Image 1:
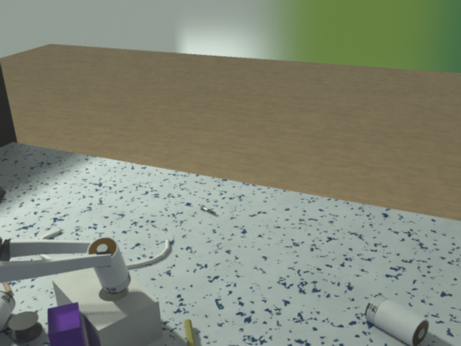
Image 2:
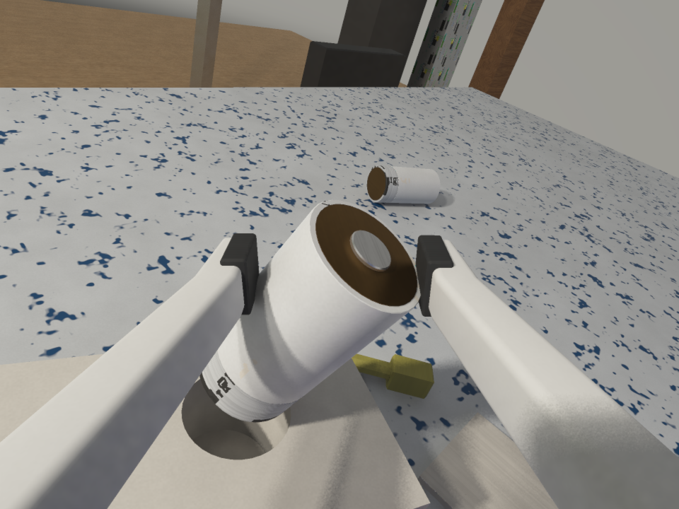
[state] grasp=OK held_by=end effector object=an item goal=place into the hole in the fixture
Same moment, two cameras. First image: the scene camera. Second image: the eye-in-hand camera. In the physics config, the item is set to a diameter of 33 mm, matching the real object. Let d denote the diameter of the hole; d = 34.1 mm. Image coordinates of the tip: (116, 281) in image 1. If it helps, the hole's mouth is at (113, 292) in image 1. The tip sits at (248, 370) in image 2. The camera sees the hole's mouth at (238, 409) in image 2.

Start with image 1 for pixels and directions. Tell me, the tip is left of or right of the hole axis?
right

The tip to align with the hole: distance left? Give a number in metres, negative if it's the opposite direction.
0.0044

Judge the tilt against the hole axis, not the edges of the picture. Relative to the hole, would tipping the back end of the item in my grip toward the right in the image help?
Yes

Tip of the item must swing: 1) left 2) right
1

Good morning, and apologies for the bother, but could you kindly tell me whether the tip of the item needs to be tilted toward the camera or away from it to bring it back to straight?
Toward

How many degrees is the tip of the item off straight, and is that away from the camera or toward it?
20°, away from the camera
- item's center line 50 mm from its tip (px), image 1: (105, 255)
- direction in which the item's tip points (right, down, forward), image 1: [0.09, 0.69, 0.71]
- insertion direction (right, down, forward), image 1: [0.04, 0.91, 0.42]
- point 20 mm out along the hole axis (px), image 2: (248, 366)
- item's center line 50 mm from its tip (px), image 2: (342, 278)
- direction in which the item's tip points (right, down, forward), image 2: [-0.57, 0.59, 0.57]
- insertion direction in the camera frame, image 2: [-0.27, 0.80, 0.53]
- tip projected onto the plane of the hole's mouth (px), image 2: (241, 398)
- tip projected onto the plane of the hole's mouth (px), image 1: (117, 291)

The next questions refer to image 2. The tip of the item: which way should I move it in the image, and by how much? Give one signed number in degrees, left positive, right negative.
-20°

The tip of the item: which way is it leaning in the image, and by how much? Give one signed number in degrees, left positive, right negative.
20°
